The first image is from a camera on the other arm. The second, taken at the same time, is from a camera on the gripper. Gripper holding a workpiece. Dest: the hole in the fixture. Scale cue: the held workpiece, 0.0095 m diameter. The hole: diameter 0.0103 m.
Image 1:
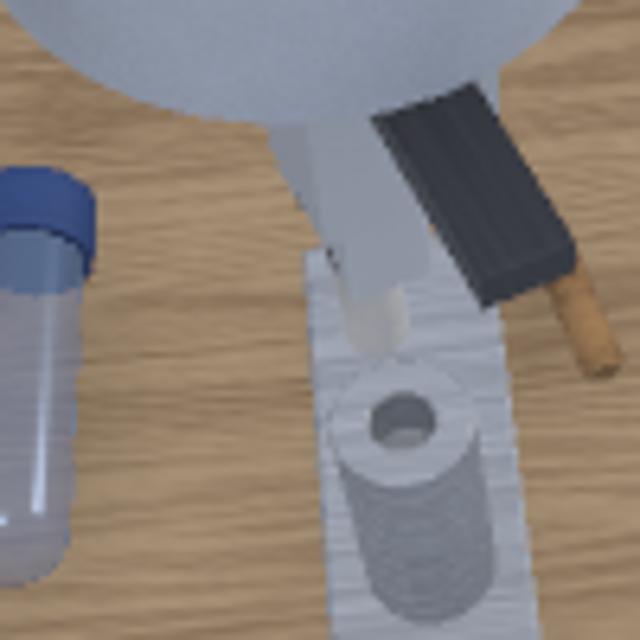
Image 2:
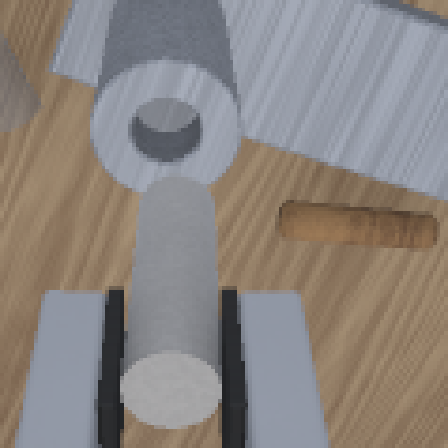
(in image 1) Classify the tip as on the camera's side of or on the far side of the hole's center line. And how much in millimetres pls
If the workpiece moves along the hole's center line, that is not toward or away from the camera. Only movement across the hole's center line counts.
far side, 1.3 mm

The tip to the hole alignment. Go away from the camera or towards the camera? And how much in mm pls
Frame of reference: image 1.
towards, 1.3 mm
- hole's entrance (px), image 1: [401, 420]
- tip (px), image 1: [376, 327]
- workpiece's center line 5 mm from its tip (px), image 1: [372, 308]
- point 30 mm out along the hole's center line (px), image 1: [380, 313]
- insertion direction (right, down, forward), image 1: [0.02, 0.50, 0.86]
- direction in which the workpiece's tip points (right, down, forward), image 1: [0.01, 0.49, 0.87]
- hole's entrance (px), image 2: [166, 131]
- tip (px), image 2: [176, 209]
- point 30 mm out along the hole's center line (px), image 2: [164, 233]
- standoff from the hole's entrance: 24.8 mm
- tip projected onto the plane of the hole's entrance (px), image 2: [176, 128]
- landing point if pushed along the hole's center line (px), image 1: [394, 414]

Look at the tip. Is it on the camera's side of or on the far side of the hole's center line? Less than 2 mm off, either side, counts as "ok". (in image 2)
ok
